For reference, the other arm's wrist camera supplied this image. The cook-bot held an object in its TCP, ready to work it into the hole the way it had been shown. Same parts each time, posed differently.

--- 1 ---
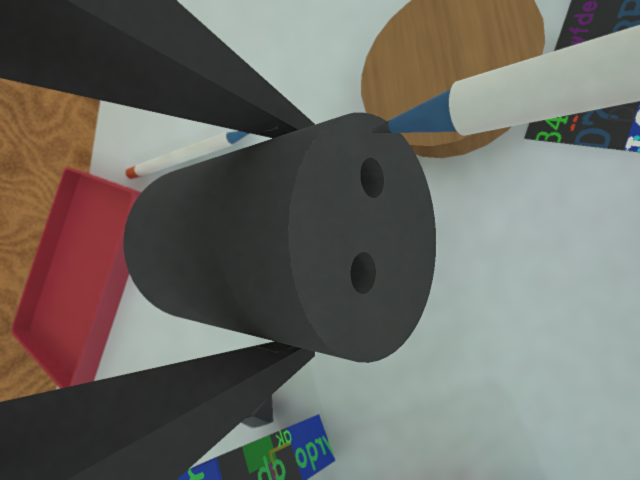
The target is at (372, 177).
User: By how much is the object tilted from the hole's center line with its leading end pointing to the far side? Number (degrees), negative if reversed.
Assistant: 2

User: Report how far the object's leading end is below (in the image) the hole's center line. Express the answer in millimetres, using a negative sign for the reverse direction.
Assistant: -10.0
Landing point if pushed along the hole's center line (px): (348, 137)

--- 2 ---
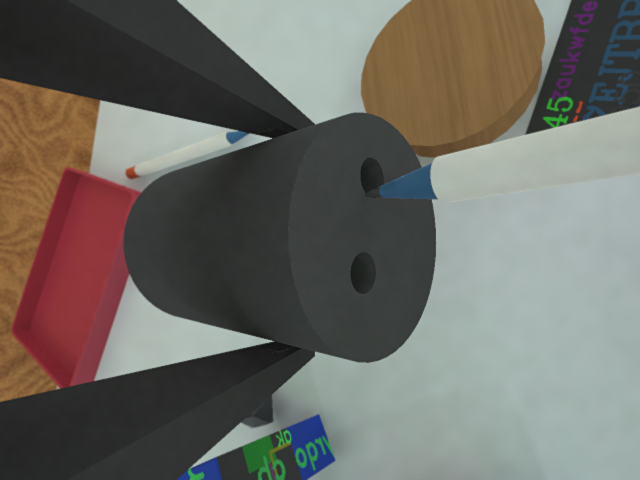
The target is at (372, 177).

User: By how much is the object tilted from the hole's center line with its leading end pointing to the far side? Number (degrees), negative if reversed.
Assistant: 2

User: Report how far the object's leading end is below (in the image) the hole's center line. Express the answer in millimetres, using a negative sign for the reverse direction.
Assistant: 3.7
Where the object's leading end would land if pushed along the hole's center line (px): (365, 194)

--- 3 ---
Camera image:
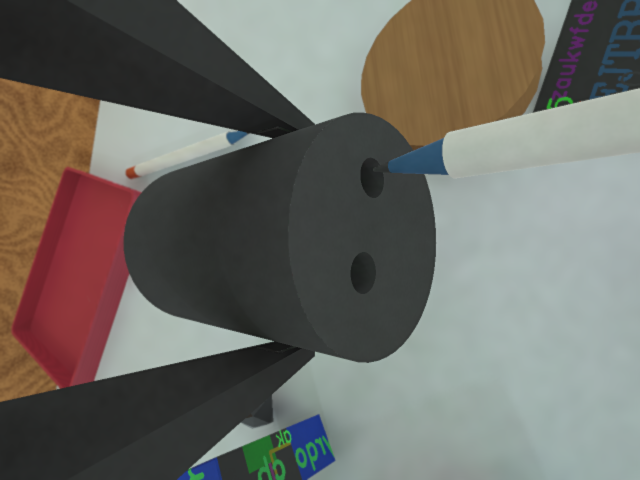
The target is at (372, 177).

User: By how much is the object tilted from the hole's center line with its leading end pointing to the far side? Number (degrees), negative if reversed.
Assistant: 0

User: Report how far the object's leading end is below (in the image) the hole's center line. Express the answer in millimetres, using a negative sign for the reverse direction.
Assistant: -1.8
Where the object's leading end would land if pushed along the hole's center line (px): (369, 170)

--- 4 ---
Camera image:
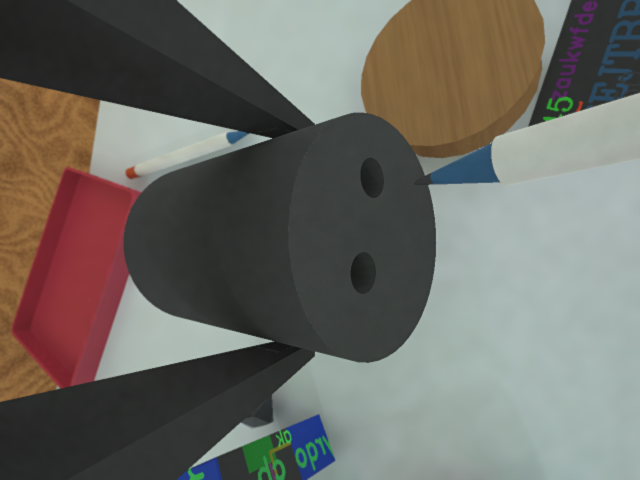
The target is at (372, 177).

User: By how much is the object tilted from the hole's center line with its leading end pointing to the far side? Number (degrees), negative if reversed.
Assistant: 5

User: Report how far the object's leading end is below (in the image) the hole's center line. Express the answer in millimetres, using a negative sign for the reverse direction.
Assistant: 2.6
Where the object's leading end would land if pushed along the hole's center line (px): (375, 188)

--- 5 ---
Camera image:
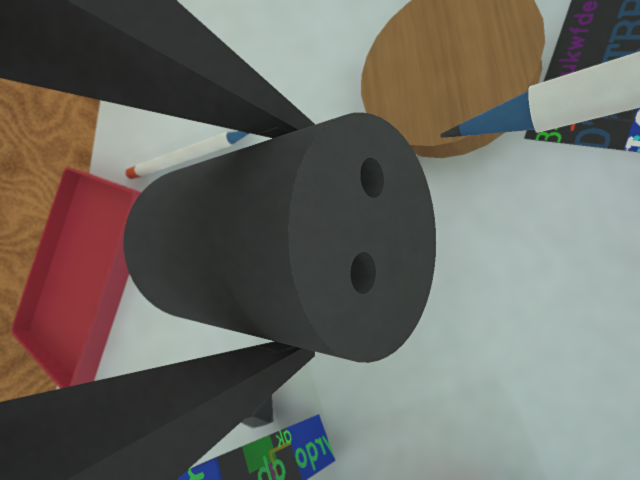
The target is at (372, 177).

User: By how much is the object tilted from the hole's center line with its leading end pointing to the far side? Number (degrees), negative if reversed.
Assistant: -5

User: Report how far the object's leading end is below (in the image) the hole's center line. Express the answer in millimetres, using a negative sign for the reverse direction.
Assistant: -6.4
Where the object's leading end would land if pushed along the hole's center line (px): (392, 146)

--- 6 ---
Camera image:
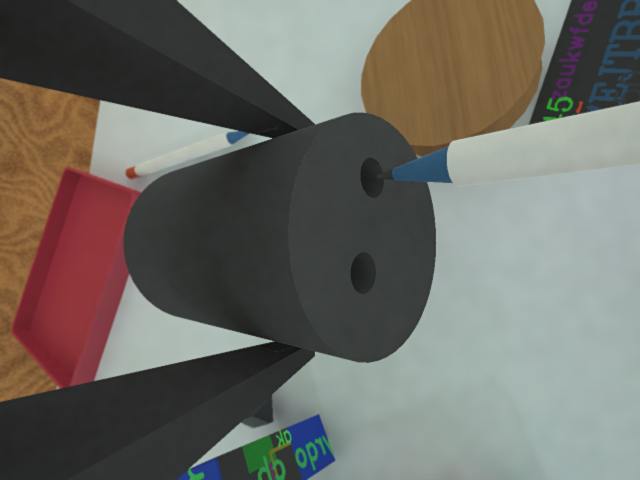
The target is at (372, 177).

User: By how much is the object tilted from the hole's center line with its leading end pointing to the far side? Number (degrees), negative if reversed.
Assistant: 0

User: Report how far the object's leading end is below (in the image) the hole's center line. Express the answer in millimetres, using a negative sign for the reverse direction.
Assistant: 0.0
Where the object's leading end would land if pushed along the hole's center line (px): (372, 177)
